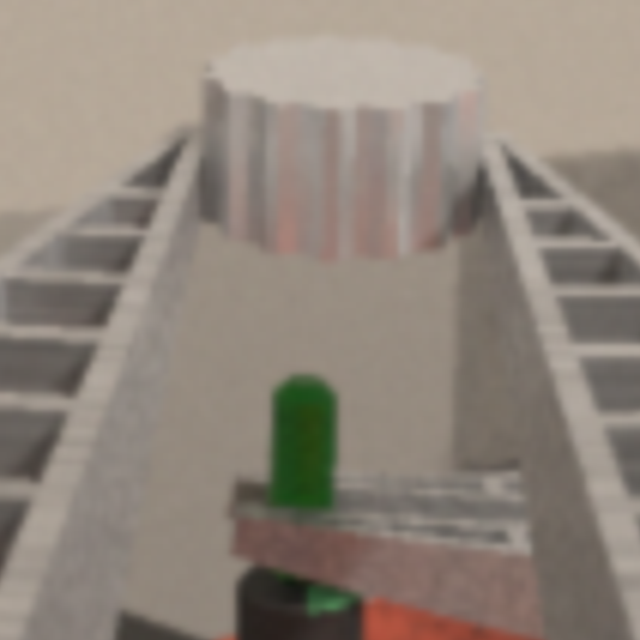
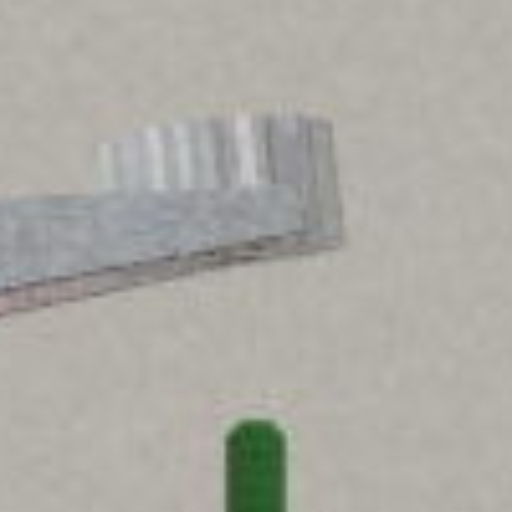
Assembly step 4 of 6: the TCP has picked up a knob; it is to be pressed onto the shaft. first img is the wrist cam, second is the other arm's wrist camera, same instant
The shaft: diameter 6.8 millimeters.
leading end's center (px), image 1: (340, 212)
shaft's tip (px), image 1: (304, 380)
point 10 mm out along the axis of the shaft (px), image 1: (306, 285)
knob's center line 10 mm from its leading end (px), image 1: (343, 113)
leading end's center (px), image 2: (228, 261)
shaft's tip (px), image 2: (255, 421)
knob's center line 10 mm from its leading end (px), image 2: (217, 173)
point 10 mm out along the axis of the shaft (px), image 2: (255, 334)
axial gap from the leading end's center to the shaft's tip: 18.2 mm
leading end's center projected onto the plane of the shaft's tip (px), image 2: (228, 422)
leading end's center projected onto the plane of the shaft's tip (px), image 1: (336, 389)

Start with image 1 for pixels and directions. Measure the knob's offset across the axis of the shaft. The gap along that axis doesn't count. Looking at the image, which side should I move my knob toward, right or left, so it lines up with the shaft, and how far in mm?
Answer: Left, 3.2 mm

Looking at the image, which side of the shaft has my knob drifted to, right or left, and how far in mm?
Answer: Right, 3.2 mm

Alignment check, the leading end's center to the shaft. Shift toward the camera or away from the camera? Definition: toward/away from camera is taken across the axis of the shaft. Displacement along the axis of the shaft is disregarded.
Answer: away

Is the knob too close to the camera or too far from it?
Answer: Too close

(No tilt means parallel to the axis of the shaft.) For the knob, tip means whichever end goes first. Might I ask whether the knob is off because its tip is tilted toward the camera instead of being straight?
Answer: No

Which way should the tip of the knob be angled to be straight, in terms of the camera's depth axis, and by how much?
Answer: Toward the camera, 7°

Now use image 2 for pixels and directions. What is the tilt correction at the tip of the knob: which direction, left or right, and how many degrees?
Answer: Left, 7°

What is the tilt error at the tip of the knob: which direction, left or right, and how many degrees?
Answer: Right, 7°

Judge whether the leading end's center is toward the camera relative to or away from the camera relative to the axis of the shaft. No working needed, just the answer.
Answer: toward

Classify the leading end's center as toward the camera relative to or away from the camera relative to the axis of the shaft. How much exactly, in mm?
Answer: toward, 2.9 mm
